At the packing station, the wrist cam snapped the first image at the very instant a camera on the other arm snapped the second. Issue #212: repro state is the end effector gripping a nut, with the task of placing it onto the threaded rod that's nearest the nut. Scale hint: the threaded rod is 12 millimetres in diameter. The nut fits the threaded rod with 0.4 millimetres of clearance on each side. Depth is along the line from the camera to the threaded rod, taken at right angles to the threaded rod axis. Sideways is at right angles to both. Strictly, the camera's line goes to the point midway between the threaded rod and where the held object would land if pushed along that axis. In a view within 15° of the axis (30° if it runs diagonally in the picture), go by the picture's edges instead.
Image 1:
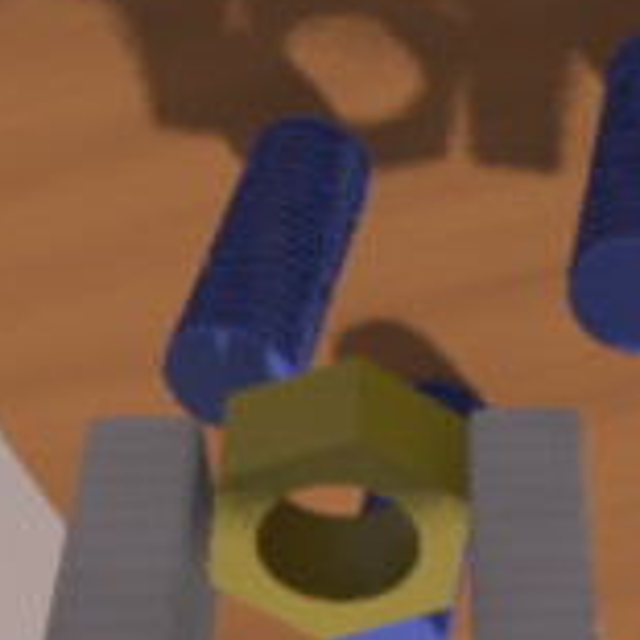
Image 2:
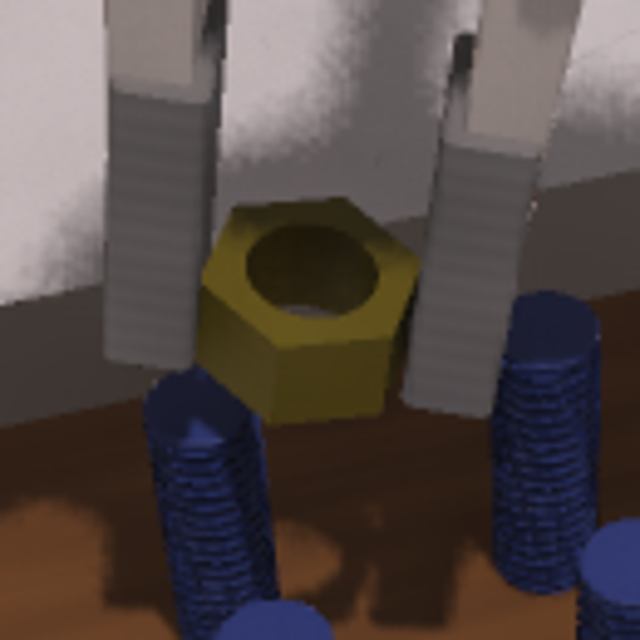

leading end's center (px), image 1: [343, 458]
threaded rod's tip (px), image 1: [228, 384]
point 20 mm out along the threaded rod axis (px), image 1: [165, 549]
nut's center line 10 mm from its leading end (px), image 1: [338, 544]
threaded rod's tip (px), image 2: [199, 403]
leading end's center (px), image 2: [303, 351]
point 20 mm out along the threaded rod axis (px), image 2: [176, 244]
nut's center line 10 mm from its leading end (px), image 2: [311, 272]
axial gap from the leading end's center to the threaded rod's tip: 7.6 mm
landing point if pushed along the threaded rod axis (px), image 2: [308, 409]
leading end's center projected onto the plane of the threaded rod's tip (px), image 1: [361, 398]
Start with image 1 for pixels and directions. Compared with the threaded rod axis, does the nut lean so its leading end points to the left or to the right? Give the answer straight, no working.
left
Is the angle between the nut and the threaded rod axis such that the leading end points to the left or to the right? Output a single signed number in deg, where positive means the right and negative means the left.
-9
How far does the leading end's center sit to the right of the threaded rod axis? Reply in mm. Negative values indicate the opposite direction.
+10.7
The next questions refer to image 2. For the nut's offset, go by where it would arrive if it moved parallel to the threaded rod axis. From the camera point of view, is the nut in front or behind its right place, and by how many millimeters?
In front, 2.7 mm
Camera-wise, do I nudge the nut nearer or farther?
farther
